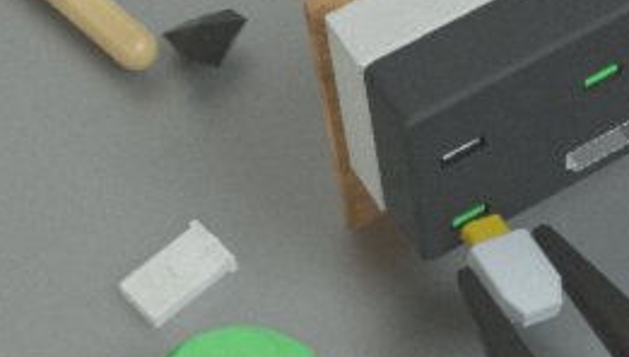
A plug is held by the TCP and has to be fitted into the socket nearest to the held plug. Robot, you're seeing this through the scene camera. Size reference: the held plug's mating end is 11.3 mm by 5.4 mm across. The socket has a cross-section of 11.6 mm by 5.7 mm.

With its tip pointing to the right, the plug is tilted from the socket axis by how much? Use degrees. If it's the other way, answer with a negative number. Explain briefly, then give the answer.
Tip at [479, 225]
20 mm back along its center line: [521, 284]
If it were straight, that would be at [521, 284]
The difference has a component of 0.3 px to the left
At about 4.13 px/mm, that's 0.3 / 4.13 = 0.1 mm
Its rear end leans asin(0.1 / 20) = 0° that way
So: 0
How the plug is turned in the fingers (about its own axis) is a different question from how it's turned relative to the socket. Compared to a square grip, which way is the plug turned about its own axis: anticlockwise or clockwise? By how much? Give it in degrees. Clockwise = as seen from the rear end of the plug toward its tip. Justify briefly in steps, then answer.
Across its tip, its midline runs from [460, 231] to [498, 218]
Square in the fingers, that would run from [459, 235] to [498, 214]
So it's rolled about 18° clockwise
So: Clockwise, 18°
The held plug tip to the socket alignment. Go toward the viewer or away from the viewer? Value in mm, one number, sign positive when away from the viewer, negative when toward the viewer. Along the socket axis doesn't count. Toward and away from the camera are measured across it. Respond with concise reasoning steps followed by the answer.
Tip at [479, 225], socket at [470, 218]
Gap along the axis ≈ 2.1 mm
Pushed straight in, it lands at [475, 219]
Its miss has a component of 3.5 px away from the viewer
Scale that way ≈ 1.94 px/mm
Offset = 3.5 / 1.94 = 1.8 mm
So: -1.8
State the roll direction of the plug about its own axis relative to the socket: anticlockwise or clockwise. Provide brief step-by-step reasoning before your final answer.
Across its tip, its midline runs from [460, 231] to [498, 218]
Matched to the socket, that would run from [459, 235] to [498, 214]
So it's rolled about 18° clockwise
So: Clockwise
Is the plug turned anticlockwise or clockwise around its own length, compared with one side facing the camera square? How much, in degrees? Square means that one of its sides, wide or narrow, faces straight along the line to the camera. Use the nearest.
Clockwise, 33°
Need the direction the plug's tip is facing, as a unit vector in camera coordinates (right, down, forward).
[-0.52, -0.66, 0.54]
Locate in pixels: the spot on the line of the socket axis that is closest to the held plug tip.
[474, 224]
